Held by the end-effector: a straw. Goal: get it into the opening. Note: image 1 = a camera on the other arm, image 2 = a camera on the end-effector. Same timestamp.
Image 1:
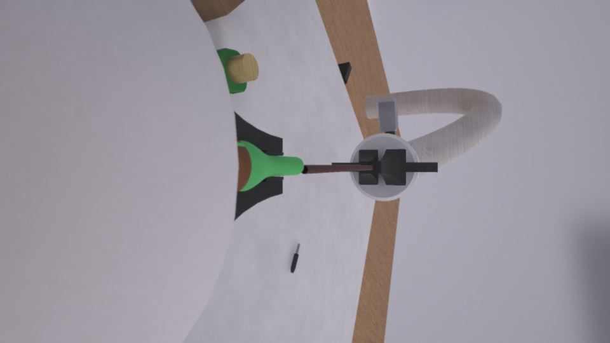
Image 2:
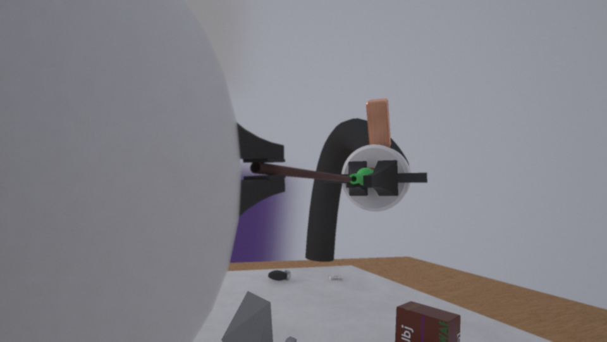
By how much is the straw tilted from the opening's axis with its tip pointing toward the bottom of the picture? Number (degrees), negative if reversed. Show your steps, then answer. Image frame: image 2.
Tip at (348, 179)
50 mm back along its center line: (333, 177)
If it were straight, that would be at (333, 182)
The difference has a component of 4.7 px toward the top of the picture
At about 1.36 px/mm, that's 4.7 / 1.36 = 3.5 mm
Its rear end leans asin(3.5 / 50) = 4° that way, so its tip points toward the bottom of the picture
Answer: 4
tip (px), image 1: (304, 169)
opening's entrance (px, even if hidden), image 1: (295, 165)
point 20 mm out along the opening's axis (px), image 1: (309, 165)
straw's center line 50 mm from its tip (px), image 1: (334, 168)
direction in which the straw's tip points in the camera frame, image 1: [-0.40, 0.00, -0.92]
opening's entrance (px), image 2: (353, 178)
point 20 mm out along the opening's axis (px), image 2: (348, 179)
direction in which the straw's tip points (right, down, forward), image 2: [0.34, 0.07, 0.94]
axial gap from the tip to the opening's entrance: 11.4 mm
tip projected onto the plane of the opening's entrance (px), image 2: (351, 178)
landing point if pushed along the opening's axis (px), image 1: (296, 169)
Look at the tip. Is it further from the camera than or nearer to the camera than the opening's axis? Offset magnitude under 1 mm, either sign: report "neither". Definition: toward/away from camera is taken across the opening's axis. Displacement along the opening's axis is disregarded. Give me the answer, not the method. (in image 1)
neither
